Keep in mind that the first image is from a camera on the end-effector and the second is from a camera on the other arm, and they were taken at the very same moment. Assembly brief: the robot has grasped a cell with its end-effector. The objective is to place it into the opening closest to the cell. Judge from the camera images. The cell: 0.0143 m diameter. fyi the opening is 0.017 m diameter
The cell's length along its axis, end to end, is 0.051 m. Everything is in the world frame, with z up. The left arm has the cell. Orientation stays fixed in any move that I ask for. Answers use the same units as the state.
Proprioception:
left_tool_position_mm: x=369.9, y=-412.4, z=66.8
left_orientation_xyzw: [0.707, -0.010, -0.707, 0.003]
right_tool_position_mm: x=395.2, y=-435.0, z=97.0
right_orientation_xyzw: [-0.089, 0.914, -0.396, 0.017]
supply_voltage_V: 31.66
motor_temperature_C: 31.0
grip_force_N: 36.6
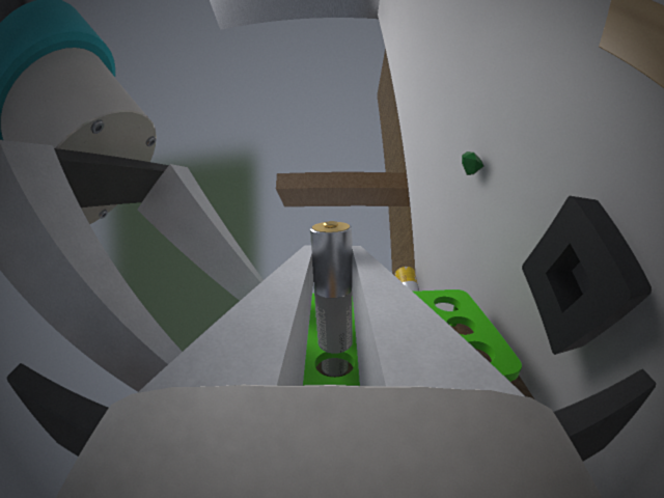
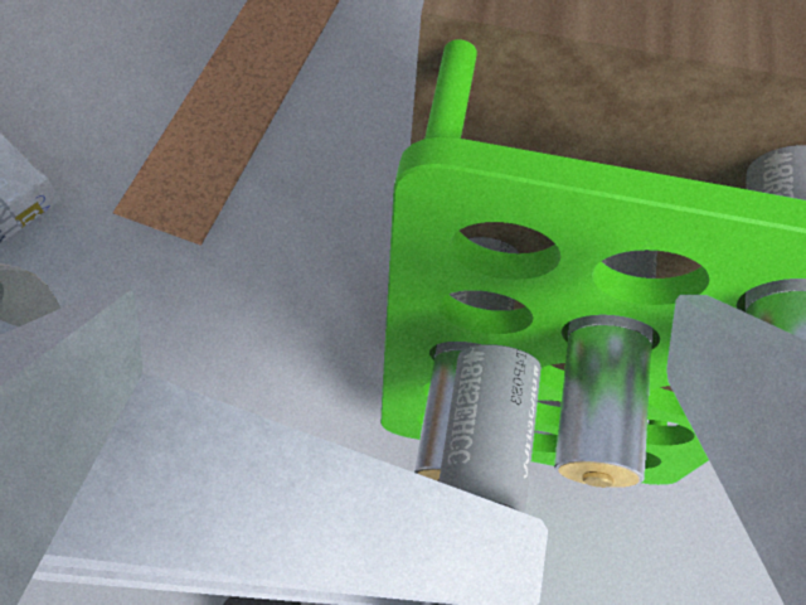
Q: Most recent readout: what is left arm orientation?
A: [0.707, -0.010, -0.707, 0.003]
